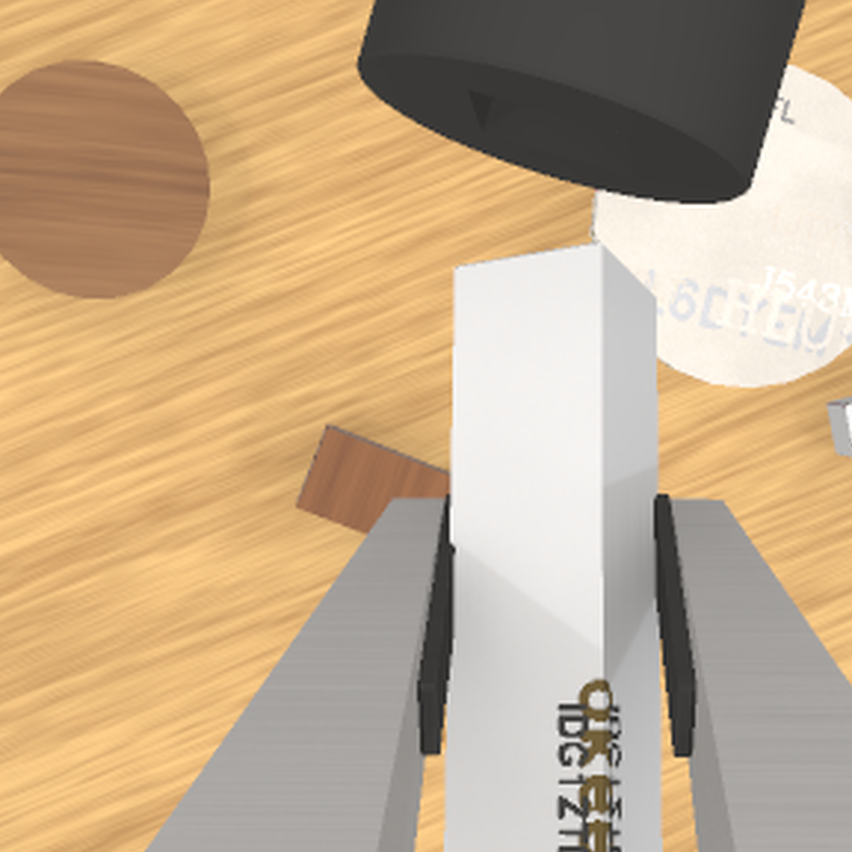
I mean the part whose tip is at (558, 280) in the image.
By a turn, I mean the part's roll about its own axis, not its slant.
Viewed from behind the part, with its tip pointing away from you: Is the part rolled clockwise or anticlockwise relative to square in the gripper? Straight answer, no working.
anticlockwise
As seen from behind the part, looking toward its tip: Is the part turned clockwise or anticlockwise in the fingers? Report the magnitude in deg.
anticlockwise, 23°
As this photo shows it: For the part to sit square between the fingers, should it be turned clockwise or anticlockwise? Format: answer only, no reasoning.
clockwise
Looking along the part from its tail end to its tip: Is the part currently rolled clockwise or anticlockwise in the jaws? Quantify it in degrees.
anticlockwise, 23°
